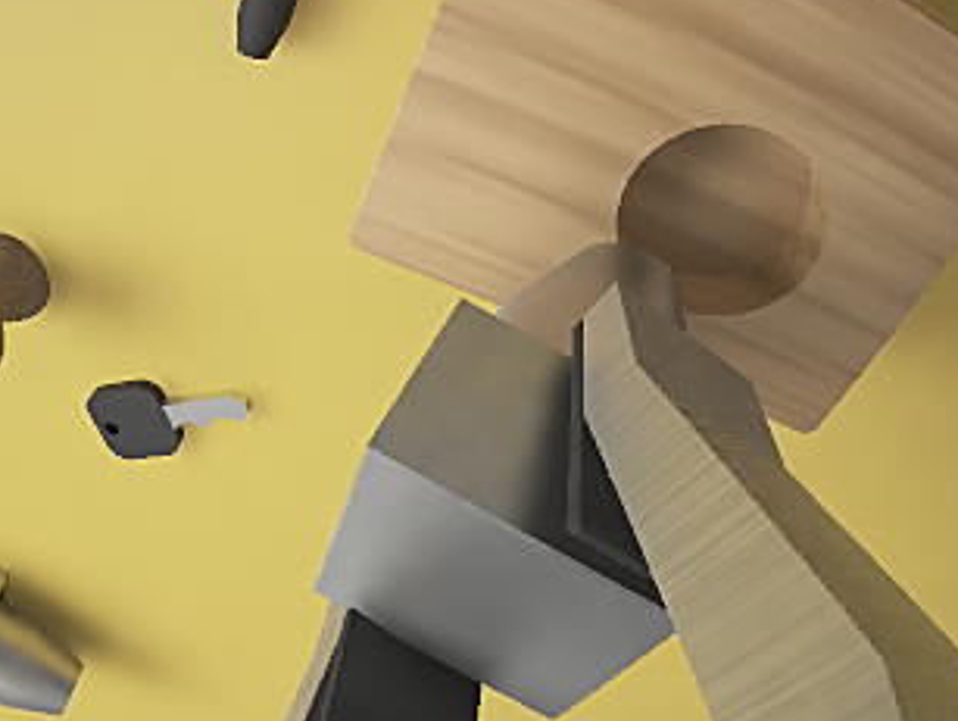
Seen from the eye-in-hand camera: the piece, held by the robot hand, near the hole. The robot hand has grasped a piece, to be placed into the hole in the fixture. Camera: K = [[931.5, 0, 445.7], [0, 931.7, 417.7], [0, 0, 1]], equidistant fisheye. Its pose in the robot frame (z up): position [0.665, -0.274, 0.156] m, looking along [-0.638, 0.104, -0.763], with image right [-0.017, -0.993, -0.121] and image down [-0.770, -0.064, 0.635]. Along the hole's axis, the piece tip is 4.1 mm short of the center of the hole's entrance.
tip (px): (623, 293)
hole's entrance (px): (724, 225)
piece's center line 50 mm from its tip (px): (500, 554)
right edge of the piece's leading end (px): (682, 296)
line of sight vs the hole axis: 29°
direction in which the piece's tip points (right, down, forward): [0.41, -0.69, 0.60]
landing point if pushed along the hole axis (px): (622, 279)
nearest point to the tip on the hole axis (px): (728, 238)
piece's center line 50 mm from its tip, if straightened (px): (635, 537)

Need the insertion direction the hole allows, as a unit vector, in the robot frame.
[0.00, 0.00, -1.00]

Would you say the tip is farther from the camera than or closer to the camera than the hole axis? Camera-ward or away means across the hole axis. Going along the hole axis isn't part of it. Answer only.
farther

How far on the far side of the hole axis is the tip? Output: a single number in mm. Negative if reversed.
6.6

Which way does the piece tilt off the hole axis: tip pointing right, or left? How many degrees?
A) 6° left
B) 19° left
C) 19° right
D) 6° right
C

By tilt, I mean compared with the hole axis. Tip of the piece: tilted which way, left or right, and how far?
19° to the right

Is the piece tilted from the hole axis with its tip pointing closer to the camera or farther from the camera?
closer

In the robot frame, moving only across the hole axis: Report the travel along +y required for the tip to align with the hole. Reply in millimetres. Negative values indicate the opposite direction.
-14.5

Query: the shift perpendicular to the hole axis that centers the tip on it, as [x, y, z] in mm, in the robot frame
[10.7, -14.5, 0.0]

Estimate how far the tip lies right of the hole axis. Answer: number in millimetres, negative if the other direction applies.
-16.8

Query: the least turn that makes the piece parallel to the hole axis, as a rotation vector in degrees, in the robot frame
[17, 9, 0]
